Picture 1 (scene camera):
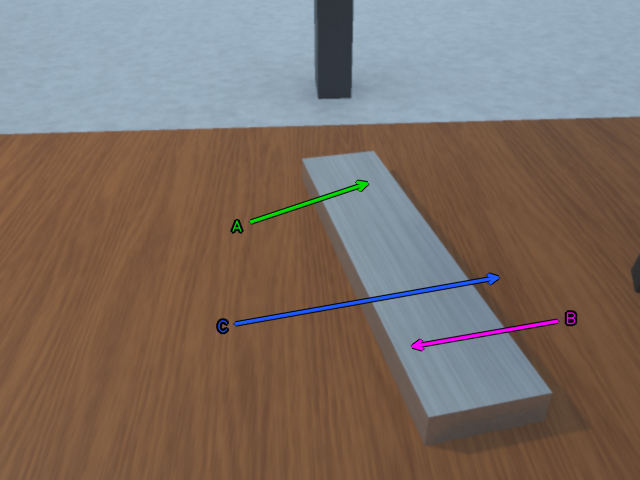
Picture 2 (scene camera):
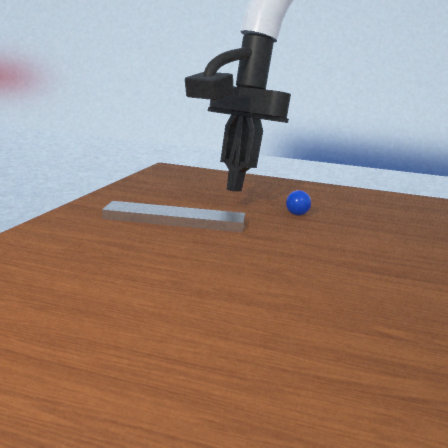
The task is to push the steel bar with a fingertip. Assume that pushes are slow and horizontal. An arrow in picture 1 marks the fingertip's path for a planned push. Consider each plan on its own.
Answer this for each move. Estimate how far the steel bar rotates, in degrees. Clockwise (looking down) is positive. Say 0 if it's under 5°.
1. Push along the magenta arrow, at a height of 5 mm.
22
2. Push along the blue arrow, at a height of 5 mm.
-40
